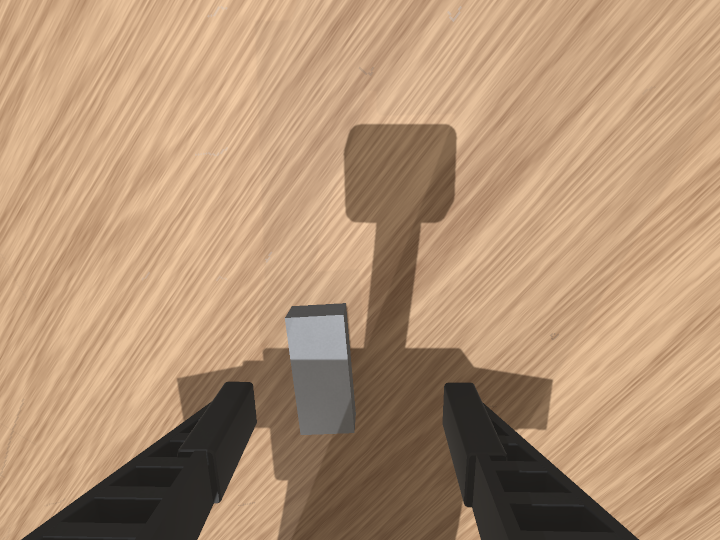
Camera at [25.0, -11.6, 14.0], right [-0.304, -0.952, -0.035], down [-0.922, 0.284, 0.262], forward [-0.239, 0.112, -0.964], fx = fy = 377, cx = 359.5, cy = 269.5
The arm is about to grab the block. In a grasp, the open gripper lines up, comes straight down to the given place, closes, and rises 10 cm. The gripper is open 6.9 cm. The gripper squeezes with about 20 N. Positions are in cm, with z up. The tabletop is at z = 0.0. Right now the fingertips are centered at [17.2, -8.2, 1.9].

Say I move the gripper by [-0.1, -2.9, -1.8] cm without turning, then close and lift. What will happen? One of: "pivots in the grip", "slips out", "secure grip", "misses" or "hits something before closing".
hits something before closing

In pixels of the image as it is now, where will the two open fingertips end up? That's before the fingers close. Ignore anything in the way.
[335, 359] and [506, 359]

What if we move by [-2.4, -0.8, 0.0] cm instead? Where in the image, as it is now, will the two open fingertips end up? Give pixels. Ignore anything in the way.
[297, 450] and [479, 452]

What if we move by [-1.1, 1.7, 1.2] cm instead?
[213, 461] and [409, 464]
